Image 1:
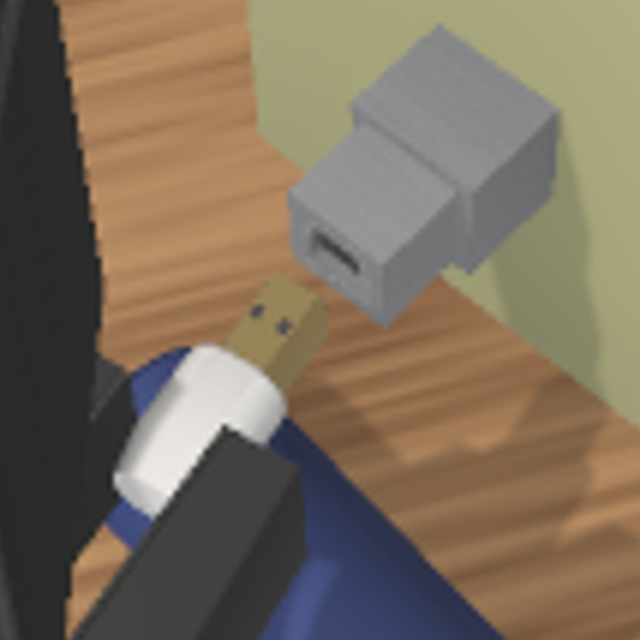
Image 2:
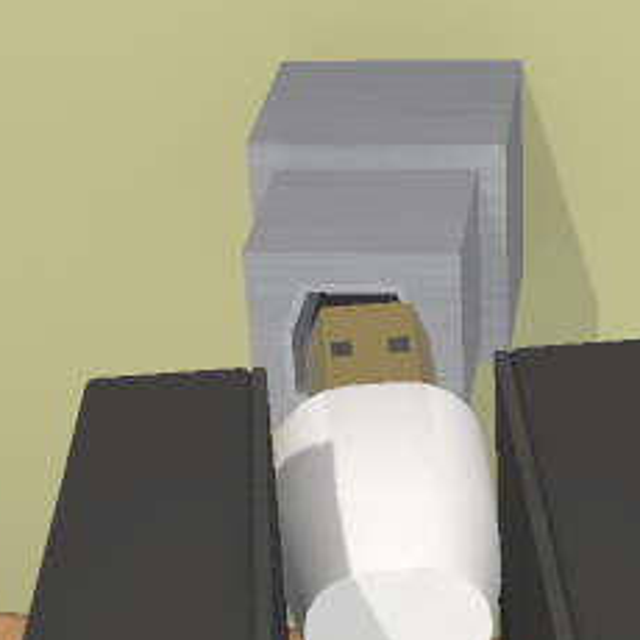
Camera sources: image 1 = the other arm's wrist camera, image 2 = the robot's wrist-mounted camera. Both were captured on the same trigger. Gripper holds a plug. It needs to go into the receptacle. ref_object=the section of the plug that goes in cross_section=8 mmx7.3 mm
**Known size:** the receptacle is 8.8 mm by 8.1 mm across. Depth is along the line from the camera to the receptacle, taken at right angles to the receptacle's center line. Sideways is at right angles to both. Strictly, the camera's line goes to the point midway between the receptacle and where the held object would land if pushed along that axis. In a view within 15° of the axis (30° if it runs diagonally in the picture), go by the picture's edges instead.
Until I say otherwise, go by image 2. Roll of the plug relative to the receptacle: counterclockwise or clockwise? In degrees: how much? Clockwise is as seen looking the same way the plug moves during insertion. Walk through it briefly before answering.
Across its tip, its midline runs from (305, 357) to (430, 348)
Matched to the receptacle, that would run from (305, 357) to (430, 348)
So it's rolled about 0°
Answer: 0 degrees

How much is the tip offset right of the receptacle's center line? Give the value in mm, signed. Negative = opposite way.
1.0

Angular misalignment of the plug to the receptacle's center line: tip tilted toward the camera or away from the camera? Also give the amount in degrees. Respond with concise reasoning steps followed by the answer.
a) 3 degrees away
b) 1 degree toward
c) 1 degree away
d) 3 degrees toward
Tip at (367, 352)
20 mm back along its center line: (387, 529)
If it were straight, that would be at (319, 532)
The difference has a component of 16.8 px toward the camera
At about 14.34 px/mm, that's 16.8 / 14.34 = 1.2 mm
Its back end leans asin(1.2 / 20) = 3° that way, so its tip points away from the camera
Answer: a

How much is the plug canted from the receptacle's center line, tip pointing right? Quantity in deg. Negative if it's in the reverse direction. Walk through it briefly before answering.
Tip at (367, 352)
20 mm back along its center line: (387, 529)
If it were straight, that would be at (319, 532)
The difference has a component of 64.1 px right
At about 17.87 px/mm, that's 64.1 / 17.87 = 3.6 mm
Its back end leans asin(3.6 / 20) = 10° that way, so its tip points left
Answer: -10

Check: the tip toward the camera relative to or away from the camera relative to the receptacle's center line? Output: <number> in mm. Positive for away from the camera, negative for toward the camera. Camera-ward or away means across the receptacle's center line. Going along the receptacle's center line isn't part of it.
-4.7
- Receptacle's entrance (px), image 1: (335, 260)
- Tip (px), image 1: (299, 298)
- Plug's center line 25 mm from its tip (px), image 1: (174, 470)
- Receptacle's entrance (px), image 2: (355, 344)
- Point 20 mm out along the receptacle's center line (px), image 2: (308, 510)
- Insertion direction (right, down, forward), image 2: [0.19, -0.54, 0.82]
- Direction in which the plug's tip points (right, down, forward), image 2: [0.00, -0.53, 0.85]
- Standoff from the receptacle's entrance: 8.2 mm
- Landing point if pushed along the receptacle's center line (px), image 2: (384, 291)
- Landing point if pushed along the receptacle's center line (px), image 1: (349, 251)

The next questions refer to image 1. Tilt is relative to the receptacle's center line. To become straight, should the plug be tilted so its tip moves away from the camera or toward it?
It should be tilted so its tip moves toward the camera.
